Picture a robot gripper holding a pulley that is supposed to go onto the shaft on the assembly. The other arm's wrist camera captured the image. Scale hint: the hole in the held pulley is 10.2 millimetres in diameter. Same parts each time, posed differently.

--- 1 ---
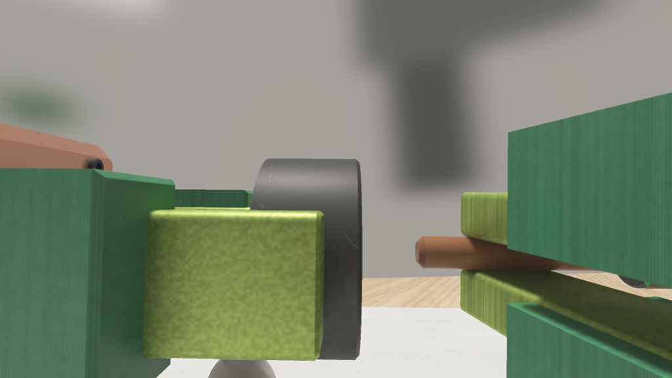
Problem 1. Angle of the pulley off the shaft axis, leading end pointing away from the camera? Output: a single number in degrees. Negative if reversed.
0
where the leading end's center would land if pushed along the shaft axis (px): (421, 255)

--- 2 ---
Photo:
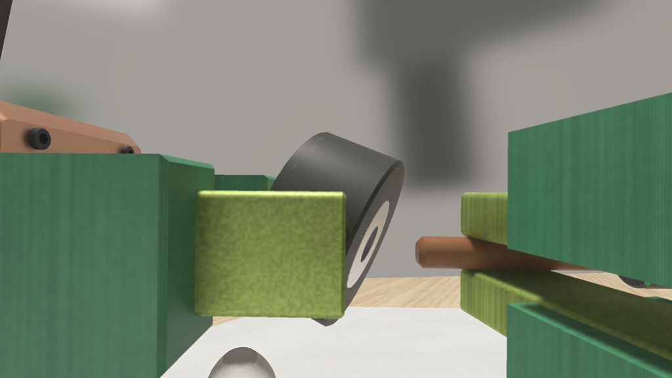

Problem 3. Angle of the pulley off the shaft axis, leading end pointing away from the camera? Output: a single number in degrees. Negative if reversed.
-13
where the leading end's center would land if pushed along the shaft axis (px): (416, 244)

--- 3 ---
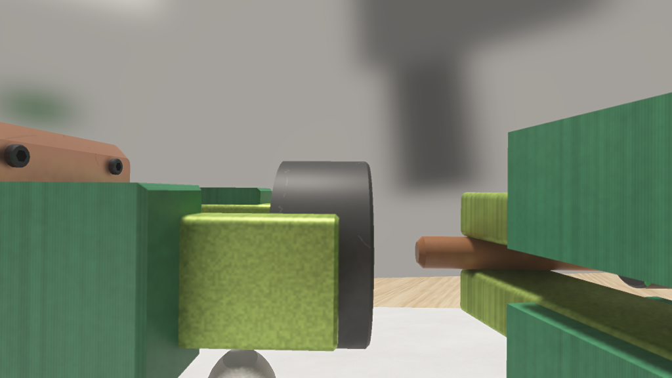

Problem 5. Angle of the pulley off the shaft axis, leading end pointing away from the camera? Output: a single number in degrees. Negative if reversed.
0
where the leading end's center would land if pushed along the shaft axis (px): (416, 252)

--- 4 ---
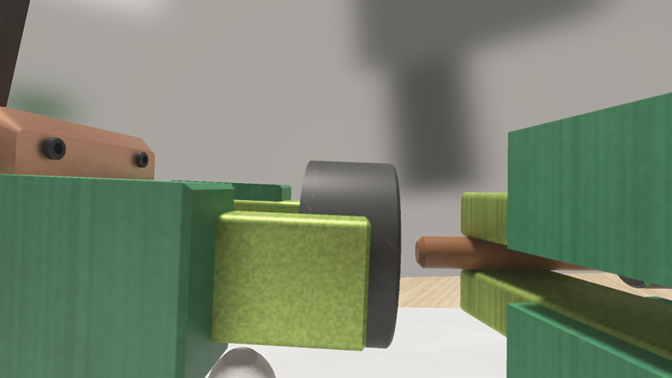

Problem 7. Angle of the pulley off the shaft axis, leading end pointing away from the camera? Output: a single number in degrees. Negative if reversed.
-1
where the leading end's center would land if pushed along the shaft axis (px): (415, 252)

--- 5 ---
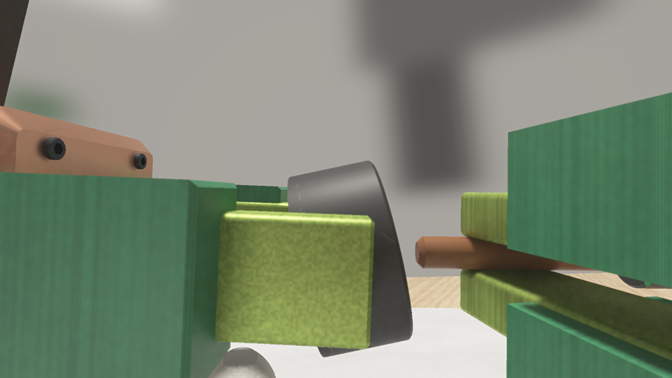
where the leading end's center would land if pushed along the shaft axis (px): (415, 246)

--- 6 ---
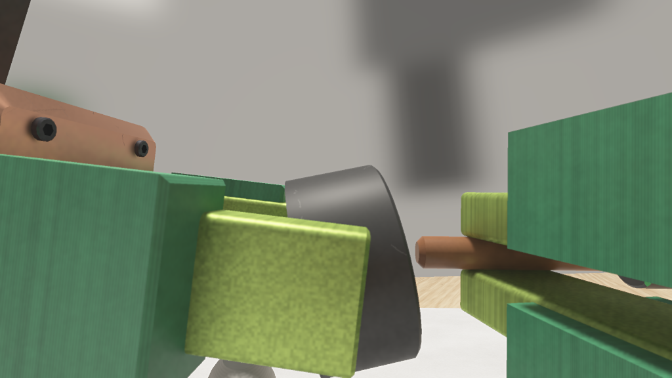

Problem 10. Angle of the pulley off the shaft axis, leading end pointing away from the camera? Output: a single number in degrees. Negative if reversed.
3
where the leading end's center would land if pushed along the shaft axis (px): (420, 257)

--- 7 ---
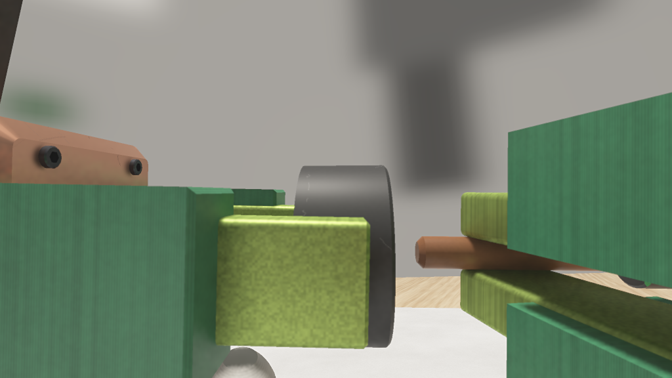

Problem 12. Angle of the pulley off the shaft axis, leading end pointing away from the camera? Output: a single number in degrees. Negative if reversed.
-1
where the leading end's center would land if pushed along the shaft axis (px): (414, 253)
